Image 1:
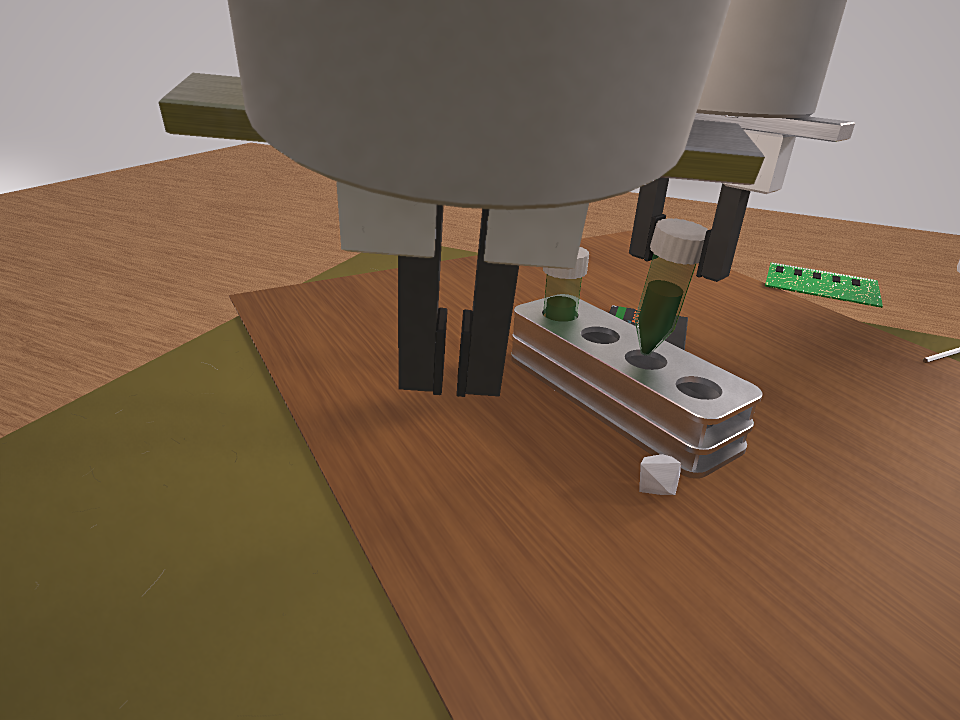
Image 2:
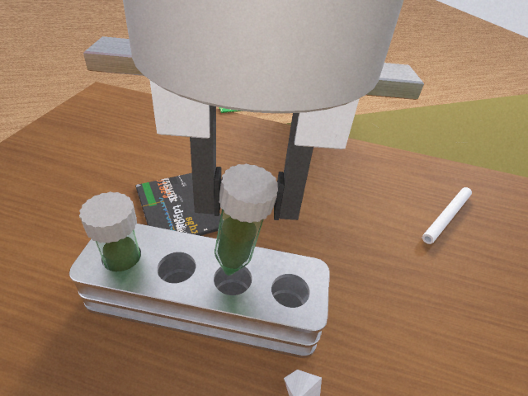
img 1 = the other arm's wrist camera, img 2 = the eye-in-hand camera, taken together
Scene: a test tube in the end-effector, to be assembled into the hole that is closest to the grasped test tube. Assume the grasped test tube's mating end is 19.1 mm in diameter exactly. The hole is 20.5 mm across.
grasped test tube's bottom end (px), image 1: (645, 353)
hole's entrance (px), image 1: (645, 359)
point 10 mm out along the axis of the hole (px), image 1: (649, 341)
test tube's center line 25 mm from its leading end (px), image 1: (659, 309)
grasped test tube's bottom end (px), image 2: (228, 271)
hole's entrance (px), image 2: (232, 278)
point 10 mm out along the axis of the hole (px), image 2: (233, 267)
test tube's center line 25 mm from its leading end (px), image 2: (235, 243)
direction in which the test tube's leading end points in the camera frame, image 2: [-0.21, 0.70, 0.68]
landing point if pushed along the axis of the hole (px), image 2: (228, 273)
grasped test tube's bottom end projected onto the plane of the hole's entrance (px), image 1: (644, 355)
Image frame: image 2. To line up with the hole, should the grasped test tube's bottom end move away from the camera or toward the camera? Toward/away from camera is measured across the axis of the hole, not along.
toward
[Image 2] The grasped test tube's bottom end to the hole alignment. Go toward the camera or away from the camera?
toward
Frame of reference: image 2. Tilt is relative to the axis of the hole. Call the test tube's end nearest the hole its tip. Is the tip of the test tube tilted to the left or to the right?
The tip is tilted to the left.
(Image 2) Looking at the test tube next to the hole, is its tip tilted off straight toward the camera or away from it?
Its tip is tilted off away from the camera.
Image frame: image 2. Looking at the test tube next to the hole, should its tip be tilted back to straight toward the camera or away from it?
Its tip should be tilted back toward the camera.
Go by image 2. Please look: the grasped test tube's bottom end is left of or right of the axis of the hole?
left
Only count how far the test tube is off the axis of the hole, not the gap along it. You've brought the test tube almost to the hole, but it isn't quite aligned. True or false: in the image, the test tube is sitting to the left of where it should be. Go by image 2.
True
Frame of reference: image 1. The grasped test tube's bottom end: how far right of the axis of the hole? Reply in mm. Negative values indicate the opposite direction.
-0.8
